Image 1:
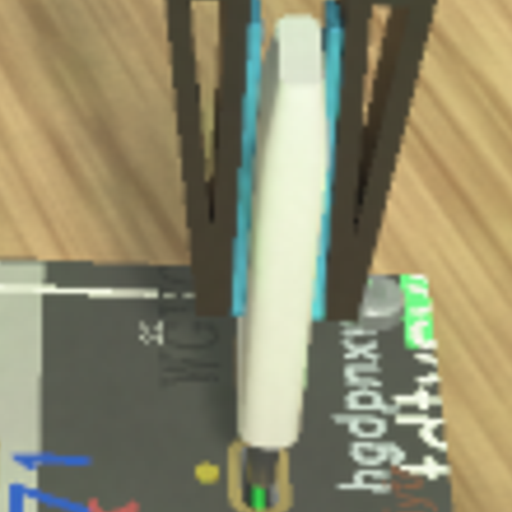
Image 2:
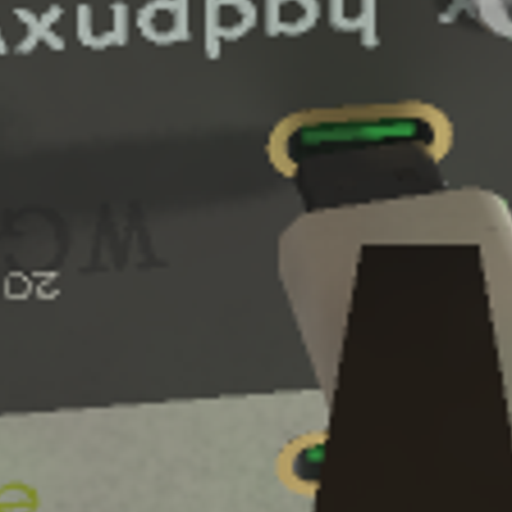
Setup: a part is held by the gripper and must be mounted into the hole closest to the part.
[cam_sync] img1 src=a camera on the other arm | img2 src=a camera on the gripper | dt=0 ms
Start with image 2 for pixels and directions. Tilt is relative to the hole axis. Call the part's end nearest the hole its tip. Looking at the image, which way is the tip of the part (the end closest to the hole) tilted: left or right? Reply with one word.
left
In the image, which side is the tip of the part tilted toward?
Left
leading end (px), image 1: (260, 454)
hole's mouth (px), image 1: (258, 477)
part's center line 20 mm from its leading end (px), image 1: (277, 279)
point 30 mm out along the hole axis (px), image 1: (281, 184)
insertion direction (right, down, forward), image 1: [0.01, 0.86, 0.51]
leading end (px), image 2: (361, 163)
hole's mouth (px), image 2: (360, 141)
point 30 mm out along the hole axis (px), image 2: (430, 480)
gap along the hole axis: 2.3 mm
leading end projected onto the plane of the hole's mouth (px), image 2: (357, 141)
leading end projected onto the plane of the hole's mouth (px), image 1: (258, 476)
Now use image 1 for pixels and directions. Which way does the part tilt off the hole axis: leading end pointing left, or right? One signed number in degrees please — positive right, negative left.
-1
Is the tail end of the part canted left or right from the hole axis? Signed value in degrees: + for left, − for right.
-1
